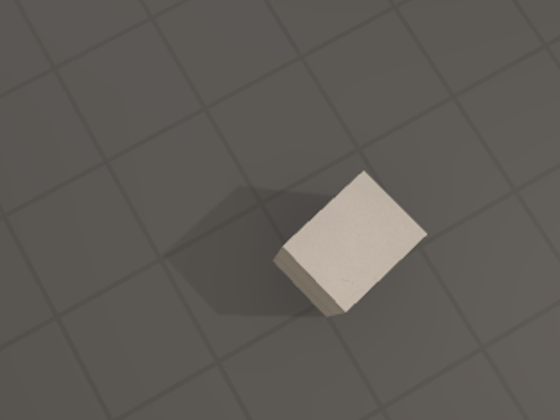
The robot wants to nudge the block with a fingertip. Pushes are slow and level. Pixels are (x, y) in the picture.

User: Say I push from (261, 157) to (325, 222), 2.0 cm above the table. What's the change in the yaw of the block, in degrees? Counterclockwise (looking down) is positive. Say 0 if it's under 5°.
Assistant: 0
